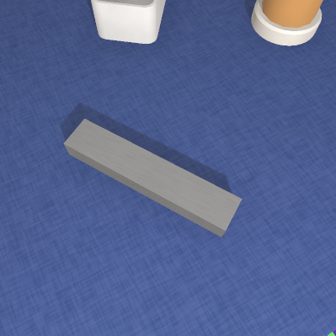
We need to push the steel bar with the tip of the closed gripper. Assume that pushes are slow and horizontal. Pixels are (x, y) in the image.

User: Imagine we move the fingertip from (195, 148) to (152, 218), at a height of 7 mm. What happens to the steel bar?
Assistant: It slides, and turns clockwise by about 35° (seen from above).
